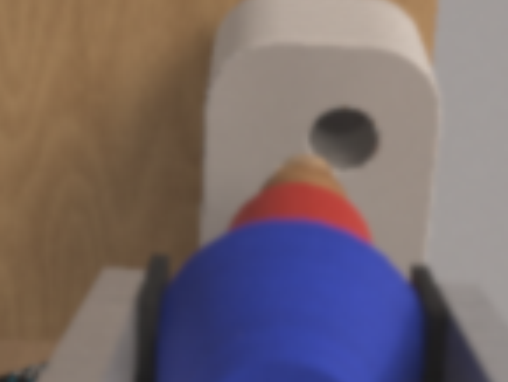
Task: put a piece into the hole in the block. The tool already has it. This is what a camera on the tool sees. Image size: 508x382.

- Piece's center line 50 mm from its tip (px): (295, 288)
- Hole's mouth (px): (343, 140)
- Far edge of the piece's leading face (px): (307, 213)
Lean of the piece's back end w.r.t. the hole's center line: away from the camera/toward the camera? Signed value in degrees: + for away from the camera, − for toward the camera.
-12
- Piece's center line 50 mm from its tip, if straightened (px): (312, 366)
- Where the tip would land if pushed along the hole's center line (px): (303, 160)
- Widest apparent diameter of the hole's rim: 70 px
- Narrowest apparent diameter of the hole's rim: 63 px
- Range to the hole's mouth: 19.9 cm
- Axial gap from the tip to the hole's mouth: 8.9 mm
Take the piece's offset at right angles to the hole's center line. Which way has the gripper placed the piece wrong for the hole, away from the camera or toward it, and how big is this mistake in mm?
Away from the camera, 3.1 mm.
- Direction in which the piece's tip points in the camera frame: [0.03, -0.16, 0.99]
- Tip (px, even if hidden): (304, 184)
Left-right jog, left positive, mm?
-6.9 mm
